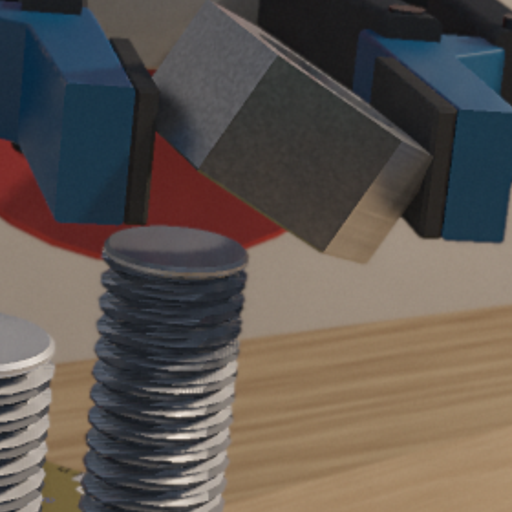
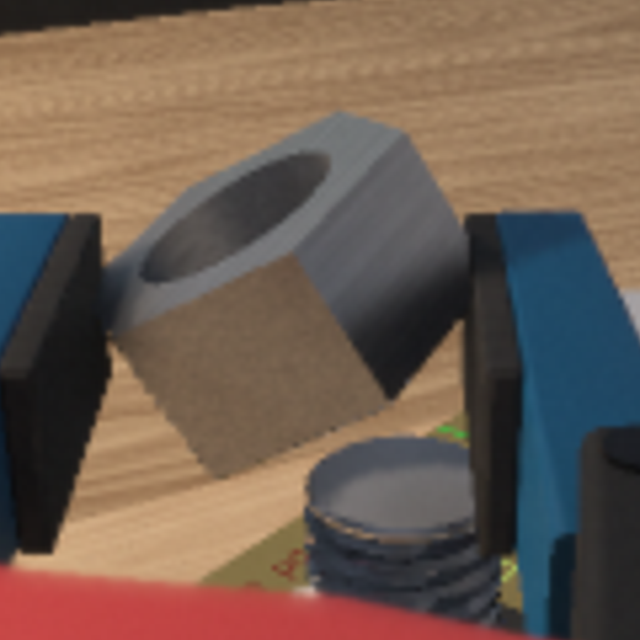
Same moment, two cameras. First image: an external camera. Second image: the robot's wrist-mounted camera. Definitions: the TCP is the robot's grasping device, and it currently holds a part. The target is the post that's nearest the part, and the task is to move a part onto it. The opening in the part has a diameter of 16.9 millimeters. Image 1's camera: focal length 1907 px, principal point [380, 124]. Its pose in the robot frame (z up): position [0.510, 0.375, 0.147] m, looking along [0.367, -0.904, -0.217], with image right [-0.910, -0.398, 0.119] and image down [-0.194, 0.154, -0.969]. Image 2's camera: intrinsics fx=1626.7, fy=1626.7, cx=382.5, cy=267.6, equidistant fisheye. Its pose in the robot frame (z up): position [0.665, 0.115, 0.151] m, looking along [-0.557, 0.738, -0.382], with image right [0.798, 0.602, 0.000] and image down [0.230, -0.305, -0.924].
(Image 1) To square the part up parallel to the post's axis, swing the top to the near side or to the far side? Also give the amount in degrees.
near side, 7 degrees
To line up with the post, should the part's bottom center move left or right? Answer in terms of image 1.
left
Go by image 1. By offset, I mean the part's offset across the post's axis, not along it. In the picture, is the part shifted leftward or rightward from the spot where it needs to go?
It's shifted rightward.
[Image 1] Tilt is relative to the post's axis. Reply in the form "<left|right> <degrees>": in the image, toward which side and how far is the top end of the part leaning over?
right 29
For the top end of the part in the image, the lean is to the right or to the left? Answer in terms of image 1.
right
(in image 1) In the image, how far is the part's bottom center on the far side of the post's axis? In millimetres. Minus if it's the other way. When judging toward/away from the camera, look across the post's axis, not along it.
-3.9
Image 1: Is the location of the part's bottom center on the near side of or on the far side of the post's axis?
near side
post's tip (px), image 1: [177, 246]
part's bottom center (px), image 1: [249, 188]
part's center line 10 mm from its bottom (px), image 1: [305, 109]
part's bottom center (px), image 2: [326, 356]
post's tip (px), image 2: [404, 479]
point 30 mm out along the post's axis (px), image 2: [406, 104]
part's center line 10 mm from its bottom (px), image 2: [259, 253]
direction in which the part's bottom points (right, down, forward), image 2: [0.49, 0.80, 0.35]
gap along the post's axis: 8.1 mm
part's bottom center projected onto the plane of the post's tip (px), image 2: [327, 448]
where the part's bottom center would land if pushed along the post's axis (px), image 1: [241, 263]
